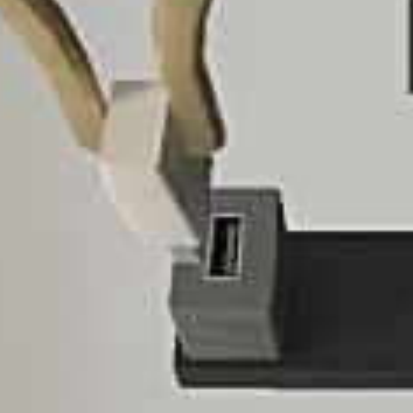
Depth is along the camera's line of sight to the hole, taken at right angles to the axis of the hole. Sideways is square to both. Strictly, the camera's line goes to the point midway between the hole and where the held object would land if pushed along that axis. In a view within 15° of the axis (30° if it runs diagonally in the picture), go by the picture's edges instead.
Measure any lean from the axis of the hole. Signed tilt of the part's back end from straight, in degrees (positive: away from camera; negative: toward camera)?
-12°

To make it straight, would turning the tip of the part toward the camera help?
Yes

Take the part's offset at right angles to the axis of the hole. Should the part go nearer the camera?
No

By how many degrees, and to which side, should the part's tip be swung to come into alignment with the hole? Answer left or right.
5 degrees, left

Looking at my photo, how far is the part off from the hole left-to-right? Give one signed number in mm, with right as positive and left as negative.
-4 mm

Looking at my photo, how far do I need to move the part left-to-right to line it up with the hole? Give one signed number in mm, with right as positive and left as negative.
+4 mm

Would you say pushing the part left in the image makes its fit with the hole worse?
Yes
